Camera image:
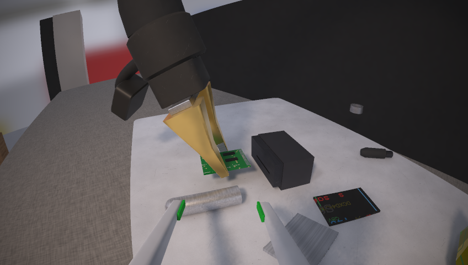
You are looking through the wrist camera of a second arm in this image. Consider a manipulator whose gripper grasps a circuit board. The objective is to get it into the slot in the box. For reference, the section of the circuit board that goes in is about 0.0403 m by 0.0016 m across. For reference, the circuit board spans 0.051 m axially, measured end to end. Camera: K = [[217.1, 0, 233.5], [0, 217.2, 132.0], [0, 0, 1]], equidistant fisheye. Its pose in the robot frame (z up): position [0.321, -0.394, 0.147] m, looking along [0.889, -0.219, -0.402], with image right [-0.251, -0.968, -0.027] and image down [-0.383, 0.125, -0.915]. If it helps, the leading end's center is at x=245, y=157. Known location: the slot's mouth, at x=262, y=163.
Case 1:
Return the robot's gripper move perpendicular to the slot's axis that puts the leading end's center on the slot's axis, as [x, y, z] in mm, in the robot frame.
[-11.7, 0.0, -5.4]
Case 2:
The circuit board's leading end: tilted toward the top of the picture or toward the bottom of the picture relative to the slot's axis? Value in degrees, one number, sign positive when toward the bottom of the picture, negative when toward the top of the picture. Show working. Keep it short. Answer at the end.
Leading end at x=245, y=157
50 mm back along its center line: x=202, y=164
If it were straight, that would be at x=202, y=163
The difference has a component of 0.9 px toward the bottom of the picture
At about 0.91 px/mm, that's 0.9 / 0.91 = 1.0 mm
Its back end leans asin(1.0 / 50) = 1° that way, so its leading end points toward the top of the picture
Answer: -1
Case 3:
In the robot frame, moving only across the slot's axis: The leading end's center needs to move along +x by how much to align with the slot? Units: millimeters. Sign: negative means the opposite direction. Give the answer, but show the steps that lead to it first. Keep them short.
Move toward the bottom of the picture ≈ 10.9 mm, along [-0.54, 0.00, -0.84]
Move to the far side ≈ -7.0 mm, along [0.84, 0.00, -0.54]
x: 10.9 × -0.54 + -7.0 × 0.84 = -11.8 mm
Answer: -11.8
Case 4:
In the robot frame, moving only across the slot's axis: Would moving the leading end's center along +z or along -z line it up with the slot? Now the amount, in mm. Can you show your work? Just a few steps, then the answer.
Move toward the bottom of the picture ≈ 10.9 mm, along [-0.54, 0.00, -0.84]
Move to the far side ≈ -7.0 mm, along [0.84, 0.00, -0.54]
z: 10.9 × -0.84 + -7.0 × -0.54 = -5.4 mm
Answer: -z, 5.4 mm
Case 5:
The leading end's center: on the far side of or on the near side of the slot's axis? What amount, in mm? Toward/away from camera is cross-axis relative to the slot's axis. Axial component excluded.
Can't tell exactly from this view: probably between 0.0 mm and 15.0 mm to the far side. A closer look or another angle would help.
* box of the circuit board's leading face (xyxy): [241, 148, 251, 166]
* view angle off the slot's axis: 71°
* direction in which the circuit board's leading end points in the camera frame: [0.97, -0.15, 0.19]
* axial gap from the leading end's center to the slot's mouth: 16.4 mm
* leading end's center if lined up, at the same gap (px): x=248, y=166
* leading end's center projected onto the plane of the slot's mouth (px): x=259, y=154
